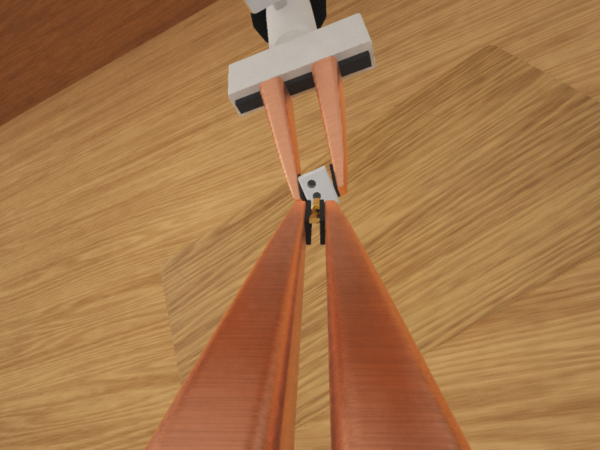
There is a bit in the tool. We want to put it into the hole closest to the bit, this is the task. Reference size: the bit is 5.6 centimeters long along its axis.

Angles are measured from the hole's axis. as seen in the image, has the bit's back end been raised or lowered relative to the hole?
it's been raised.
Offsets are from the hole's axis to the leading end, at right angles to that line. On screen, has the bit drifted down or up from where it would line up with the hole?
Up
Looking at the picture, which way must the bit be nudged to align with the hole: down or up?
Down
